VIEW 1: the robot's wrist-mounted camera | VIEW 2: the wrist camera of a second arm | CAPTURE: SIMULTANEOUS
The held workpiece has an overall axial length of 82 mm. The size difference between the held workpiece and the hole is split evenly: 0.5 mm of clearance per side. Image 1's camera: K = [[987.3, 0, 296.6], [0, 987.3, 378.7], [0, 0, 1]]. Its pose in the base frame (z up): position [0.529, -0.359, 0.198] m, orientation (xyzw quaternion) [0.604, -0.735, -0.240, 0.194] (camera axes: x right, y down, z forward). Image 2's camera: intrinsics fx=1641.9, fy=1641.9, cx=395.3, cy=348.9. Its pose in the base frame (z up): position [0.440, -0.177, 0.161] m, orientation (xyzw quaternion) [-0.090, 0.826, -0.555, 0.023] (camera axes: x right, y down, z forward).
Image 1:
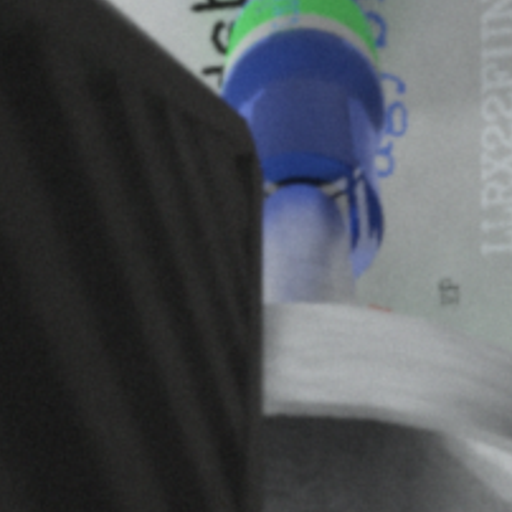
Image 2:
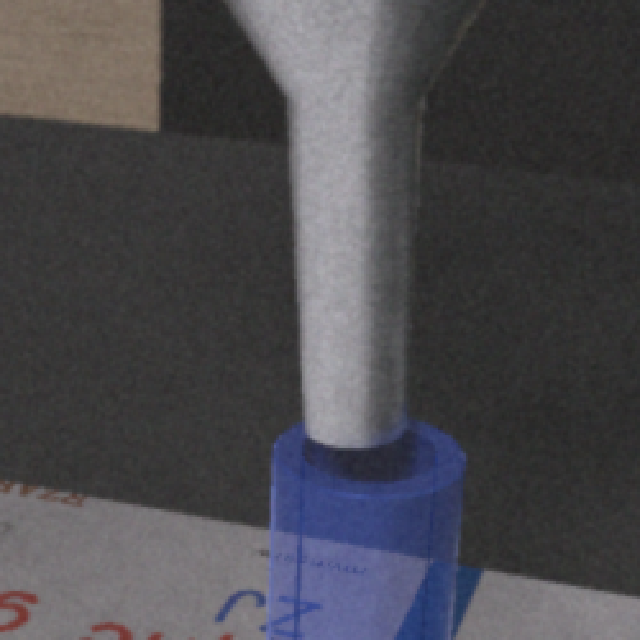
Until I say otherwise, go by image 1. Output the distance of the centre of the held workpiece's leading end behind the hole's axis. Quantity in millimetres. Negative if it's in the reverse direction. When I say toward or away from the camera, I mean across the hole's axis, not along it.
-1.9

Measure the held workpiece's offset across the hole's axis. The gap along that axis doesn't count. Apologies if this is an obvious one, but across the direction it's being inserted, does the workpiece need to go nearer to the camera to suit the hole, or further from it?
further
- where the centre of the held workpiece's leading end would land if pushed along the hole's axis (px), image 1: (300, 217)
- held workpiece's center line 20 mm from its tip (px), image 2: (355, 263)
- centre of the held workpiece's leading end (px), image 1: (300, 226)
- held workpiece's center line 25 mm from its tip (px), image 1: (299, 318)
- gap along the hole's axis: 2.8 mm
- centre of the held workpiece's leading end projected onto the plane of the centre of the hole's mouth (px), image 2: (354, 449)
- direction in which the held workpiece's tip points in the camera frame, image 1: [0.01, -0.54, 0.84]
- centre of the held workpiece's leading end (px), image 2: (355, 427)
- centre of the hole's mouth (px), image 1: (302, 229)
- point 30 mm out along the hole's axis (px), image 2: (384, 206)
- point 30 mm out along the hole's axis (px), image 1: (301, 353)
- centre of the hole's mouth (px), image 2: (369, 451)

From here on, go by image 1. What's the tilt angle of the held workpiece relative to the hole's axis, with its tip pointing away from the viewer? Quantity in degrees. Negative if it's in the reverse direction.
3

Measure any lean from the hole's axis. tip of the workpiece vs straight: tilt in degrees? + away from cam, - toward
+3°
